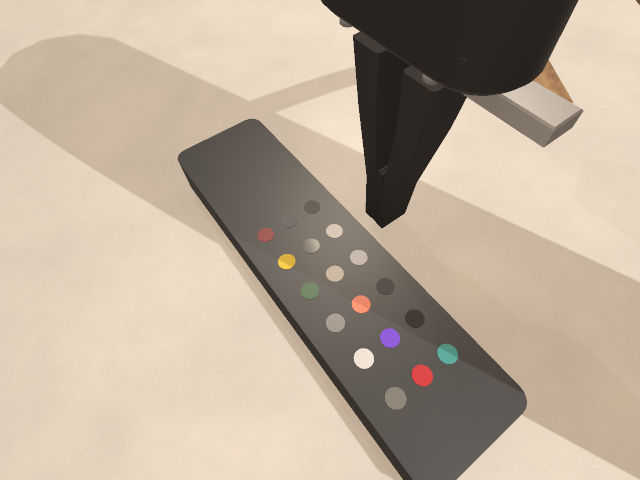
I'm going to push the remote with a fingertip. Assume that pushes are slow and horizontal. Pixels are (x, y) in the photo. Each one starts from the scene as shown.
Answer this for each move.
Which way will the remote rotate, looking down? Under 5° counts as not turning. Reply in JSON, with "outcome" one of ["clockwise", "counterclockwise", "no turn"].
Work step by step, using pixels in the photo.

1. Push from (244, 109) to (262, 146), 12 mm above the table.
Center of mass: (317, 263)
The line of the push goes through the center of mass.
That leaves almost no lever to turn it.
Answer: {"outcome": "no turn"}

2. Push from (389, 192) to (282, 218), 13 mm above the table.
Center of mass: (317, 263)
Looking along the push, its line passes 25 mm right of the center of mass.
Pushing on the right turns it counterclockwise.
Answer: {"outcome": "counterclockwise"}

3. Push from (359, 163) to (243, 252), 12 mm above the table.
Center of mass: (317, 263)
Looking along the push, its line passes 25 mm right of the center of mass.
Pushing on the right turns it counterclockwise.
Answer: {"outcome": "counterclockwise"}

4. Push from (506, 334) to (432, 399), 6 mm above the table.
Center of mass: (317, 263)
Looking along the push, its line passes 68 mm left of the center of mass.
Pushing on the left turns it clockwise.
Answer: {"outcome": "clockwise"}

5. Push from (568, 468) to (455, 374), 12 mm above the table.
Center of mass: (317, 263)
The line of the push goes through the center of mass.
That leaves almost no lever to turn it.
Answer: {"outcome": "no turn"}
